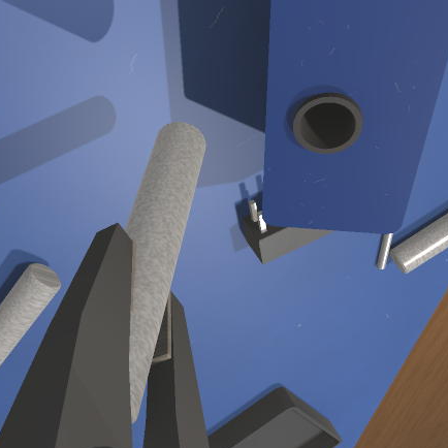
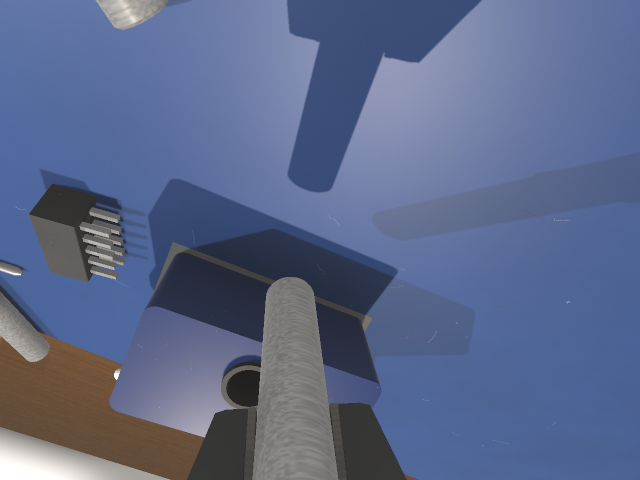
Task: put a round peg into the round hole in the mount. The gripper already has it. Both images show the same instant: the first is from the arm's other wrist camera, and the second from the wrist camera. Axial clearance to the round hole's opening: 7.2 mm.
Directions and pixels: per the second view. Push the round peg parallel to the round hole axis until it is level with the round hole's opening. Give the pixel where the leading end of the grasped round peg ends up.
(289, 287)
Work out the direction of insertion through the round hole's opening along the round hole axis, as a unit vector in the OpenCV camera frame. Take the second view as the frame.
[-0.07, -0.36, 0.93]
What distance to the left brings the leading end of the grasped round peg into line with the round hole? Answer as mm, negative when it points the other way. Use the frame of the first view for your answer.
-43.5
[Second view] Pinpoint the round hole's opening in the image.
(248, 388)
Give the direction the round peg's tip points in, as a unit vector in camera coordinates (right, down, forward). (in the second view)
[-0.07, -0.36, 0.93]
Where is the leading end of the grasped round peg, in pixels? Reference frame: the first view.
(181, 141)
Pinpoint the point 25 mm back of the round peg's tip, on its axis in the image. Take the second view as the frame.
(291, 339)
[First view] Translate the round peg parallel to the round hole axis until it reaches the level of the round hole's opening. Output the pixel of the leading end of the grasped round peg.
(185, 128)
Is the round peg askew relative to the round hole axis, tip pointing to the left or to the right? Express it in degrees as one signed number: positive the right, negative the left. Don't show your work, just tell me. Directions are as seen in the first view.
0
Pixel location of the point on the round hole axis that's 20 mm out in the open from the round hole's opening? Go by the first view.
(325, 167)
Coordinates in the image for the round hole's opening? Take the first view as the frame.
(327, 126)
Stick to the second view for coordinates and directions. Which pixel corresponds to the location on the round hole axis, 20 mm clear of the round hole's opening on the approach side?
(244, 428)
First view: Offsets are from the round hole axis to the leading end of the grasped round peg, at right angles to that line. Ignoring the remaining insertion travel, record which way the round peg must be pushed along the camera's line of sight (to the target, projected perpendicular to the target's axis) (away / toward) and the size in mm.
Toward, 8.2 mm
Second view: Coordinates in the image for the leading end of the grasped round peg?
(290, 297)
